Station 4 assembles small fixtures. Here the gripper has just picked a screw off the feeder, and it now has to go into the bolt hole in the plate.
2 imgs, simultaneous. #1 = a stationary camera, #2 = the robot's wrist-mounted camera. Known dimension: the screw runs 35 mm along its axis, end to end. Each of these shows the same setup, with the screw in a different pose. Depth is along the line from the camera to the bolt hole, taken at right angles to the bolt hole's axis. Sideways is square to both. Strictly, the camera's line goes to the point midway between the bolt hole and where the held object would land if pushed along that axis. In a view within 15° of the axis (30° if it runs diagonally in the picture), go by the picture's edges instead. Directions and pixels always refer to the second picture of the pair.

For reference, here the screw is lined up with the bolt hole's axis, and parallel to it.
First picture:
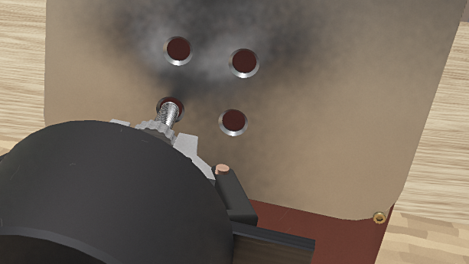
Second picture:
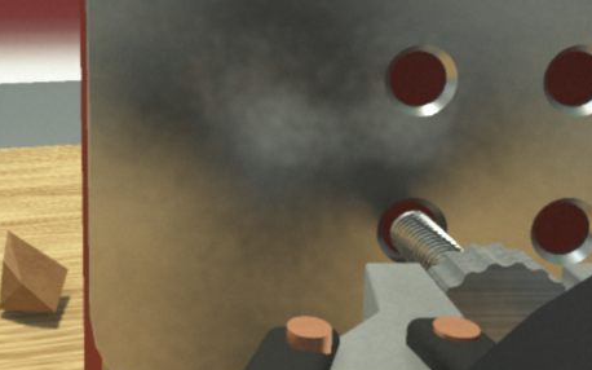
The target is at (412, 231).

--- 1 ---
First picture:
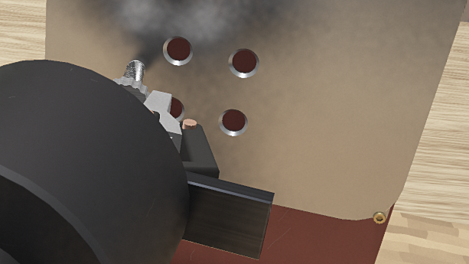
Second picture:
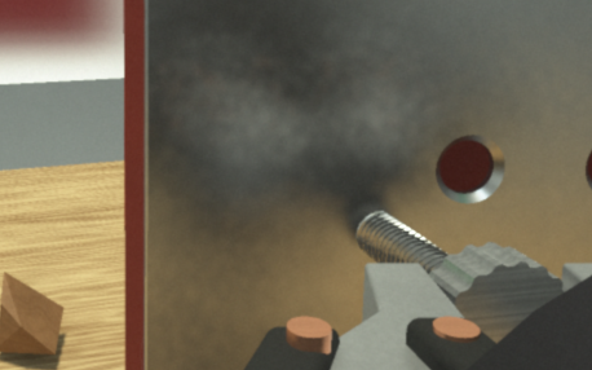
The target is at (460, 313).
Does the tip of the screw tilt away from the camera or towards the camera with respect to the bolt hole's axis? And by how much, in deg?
6° towards
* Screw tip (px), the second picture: (376, 232)
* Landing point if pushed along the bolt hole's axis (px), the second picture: (375, 231)
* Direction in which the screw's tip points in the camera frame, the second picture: [-0.20, -0.17, 0.97]

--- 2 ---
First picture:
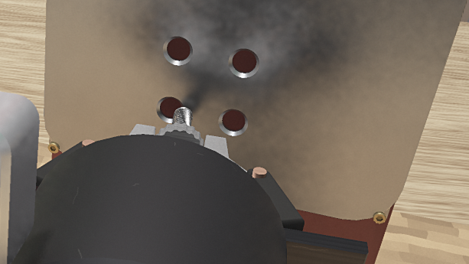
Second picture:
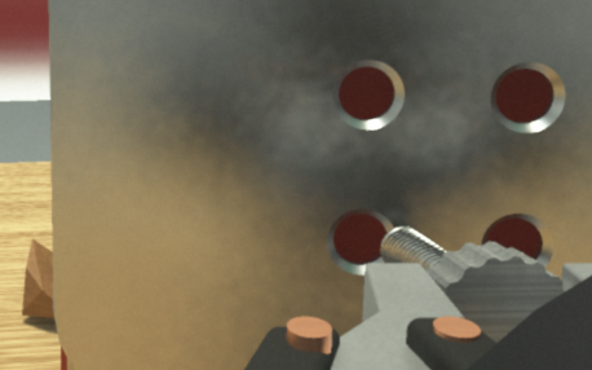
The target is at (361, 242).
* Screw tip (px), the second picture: (401, 248)
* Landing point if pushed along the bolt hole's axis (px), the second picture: (397, 241)
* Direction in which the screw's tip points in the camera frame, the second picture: [-0.05, -0.07, 1.00]

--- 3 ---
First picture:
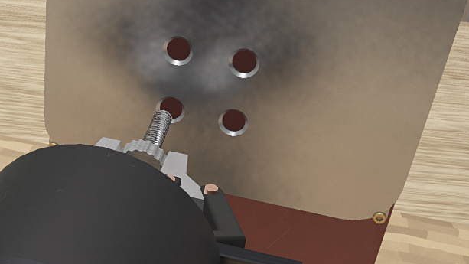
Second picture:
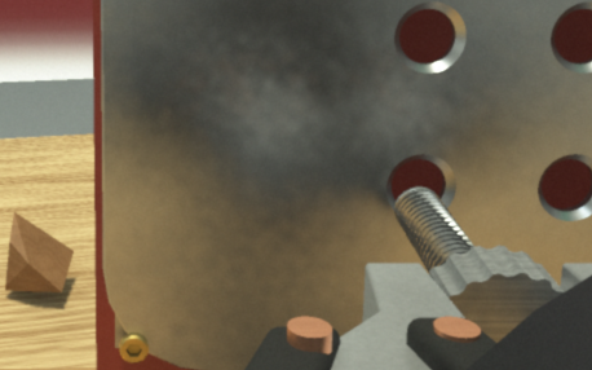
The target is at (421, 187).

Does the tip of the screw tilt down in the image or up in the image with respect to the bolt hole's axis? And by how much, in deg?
9° up
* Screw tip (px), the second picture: (416, 206)
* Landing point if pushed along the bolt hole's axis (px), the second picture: (409, 199)
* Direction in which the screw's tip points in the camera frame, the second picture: [0.01, -0.31, 0.95]

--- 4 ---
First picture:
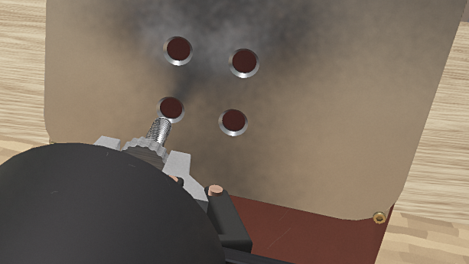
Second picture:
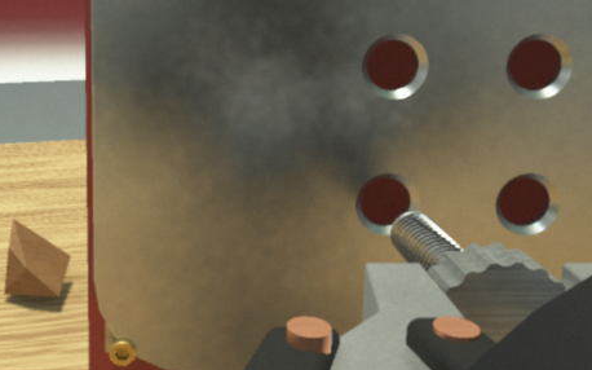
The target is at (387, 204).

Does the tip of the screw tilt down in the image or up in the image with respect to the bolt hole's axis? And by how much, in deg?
0°
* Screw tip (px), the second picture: (412, 232)
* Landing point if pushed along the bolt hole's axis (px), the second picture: (387, 205)
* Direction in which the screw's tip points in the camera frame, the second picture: [0.00, -0.17, 0.99]
